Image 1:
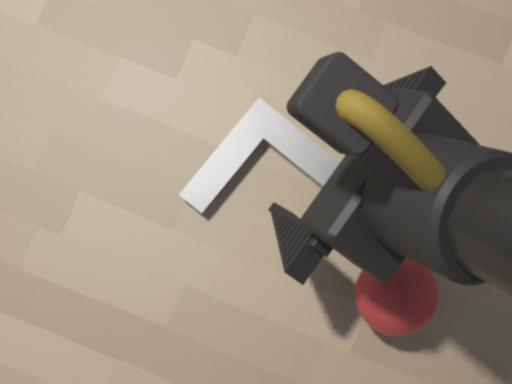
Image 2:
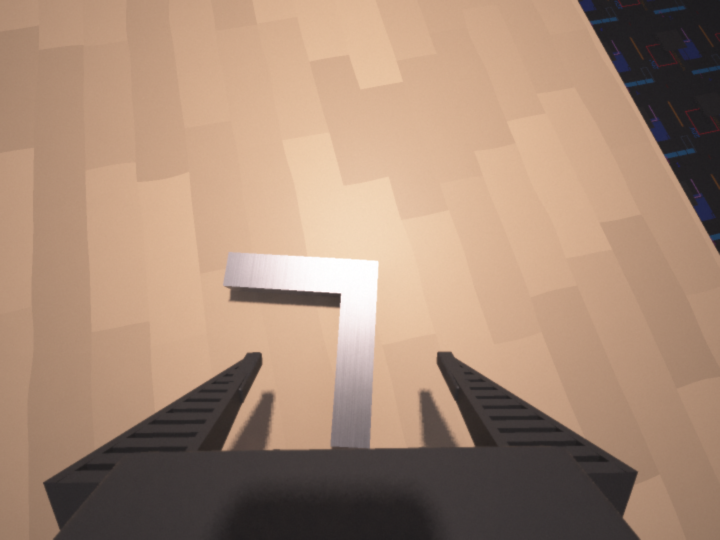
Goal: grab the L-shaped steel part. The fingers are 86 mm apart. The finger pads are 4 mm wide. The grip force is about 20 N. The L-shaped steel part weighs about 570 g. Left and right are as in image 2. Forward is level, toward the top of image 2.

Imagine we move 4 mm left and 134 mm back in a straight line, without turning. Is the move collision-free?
No
